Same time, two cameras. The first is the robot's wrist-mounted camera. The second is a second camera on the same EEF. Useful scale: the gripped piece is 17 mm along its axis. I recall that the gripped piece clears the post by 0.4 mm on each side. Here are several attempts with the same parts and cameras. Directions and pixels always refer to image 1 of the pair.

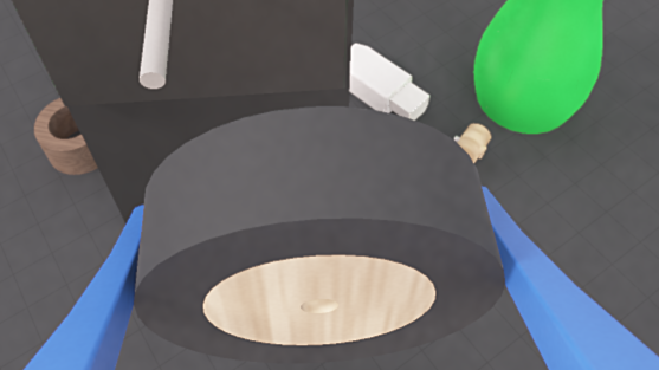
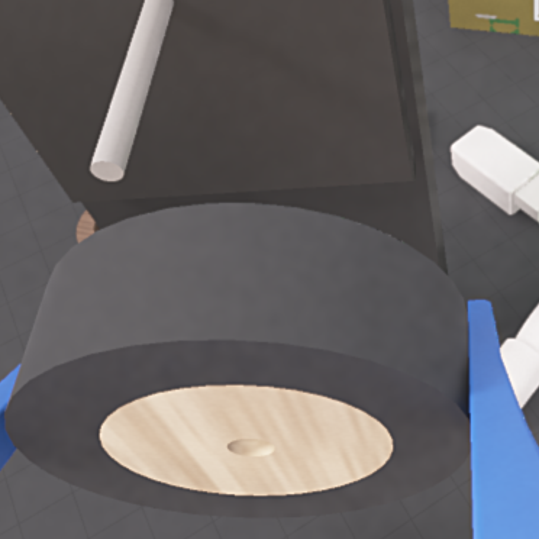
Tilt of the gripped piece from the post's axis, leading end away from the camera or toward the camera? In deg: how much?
0°
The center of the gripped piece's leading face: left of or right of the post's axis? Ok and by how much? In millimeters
right, 28 mm
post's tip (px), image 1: x=152, y=80
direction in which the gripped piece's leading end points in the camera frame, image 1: [-0.04, -0.78, 0.63]

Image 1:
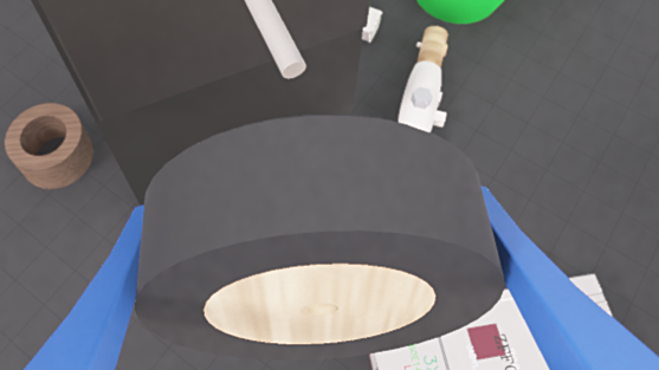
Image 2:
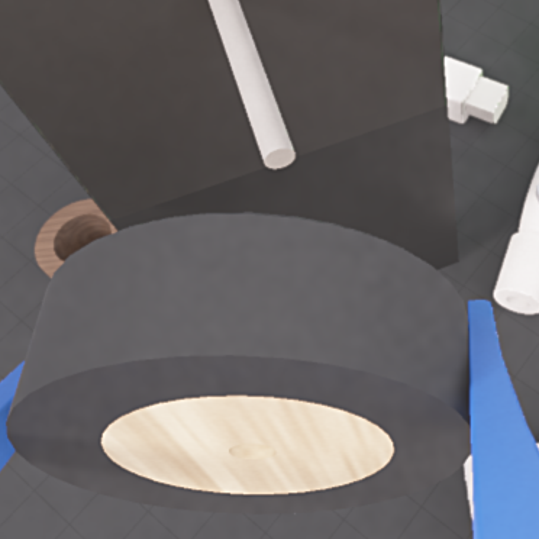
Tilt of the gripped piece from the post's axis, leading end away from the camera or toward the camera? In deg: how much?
away, 9°
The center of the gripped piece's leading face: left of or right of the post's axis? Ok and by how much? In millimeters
left, 8 mm
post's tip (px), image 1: x=294, y=70
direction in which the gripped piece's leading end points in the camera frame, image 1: [-0.05, -0.80, 0.60]

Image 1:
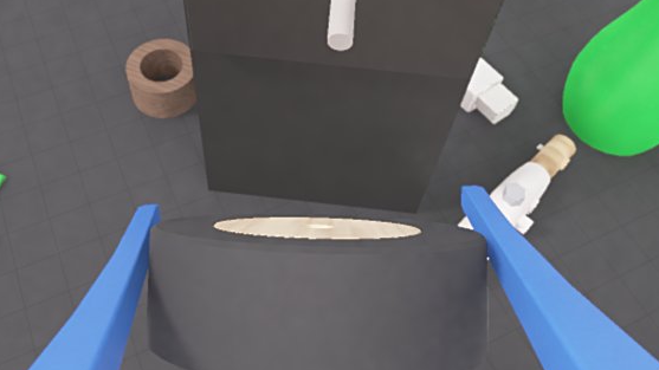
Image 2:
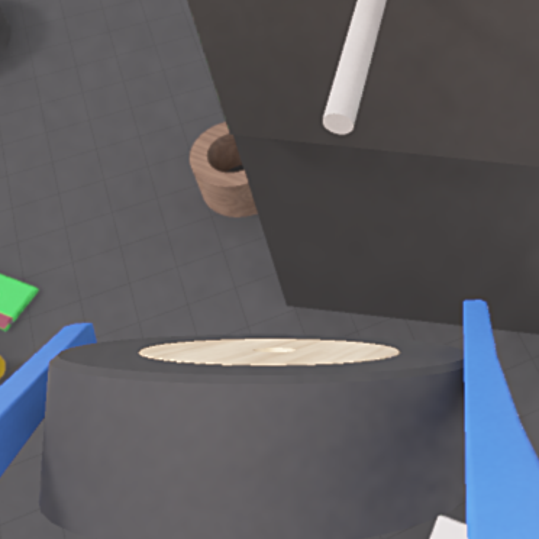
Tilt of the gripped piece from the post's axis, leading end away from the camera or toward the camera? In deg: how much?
toward, 31°
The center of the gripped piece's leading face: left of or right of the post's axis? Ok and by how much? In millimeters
left, 1 mm
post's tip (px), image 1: x=339, y=41
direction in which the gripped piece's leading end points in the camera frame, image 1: [0.02, -0.99, 0.10]
